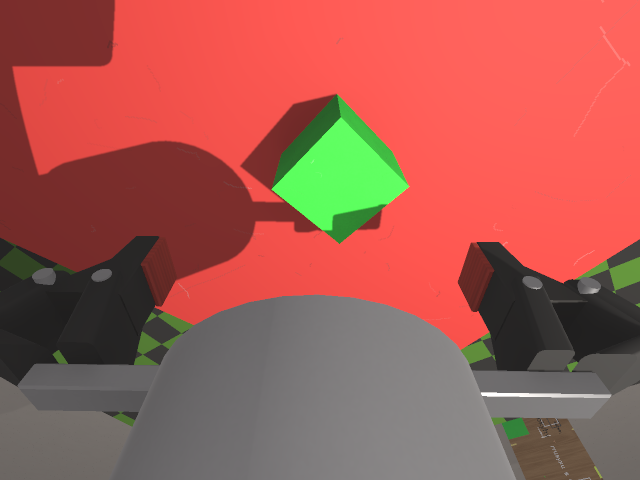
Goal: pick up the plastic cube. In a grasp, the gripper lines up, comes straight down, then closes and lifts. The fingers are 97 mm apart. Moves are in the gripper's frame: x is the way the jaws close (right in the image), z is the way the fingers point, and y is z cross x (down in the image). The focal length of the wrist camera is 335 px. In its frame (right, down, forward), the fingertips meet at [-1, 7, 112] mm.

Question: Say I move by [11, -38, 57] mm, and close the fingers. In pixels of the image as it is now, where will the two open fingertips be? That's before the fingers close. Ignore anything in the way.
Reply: [228, 99] and [465, 103]

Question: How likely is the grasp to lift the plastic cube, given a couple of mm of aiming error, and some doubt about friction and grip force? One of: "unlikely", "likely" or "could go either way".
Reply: unlikely

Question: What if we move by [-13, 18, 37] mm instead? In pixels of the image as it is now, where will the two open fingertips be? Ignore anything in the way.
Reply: [181, 237] and [395, 241]

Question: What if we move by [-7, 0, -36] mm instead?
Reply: [87, 347] and [483, 353]

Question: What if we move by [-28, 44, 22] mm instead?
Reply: [152, 303] and [362, 306]

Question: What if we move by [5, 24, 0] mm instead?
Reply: [199, 308] and [459, 312]

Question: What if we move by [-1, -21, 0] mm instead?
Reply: [152, 200] and [480, 206]

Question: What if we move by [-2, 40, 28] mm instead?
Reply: [209, 288] and [416, 292]

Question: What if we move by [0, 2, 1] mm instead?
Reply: [174, 259] and [460, 263]

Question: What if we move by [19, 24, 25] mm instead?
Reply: [249, 267] and [472, 270]
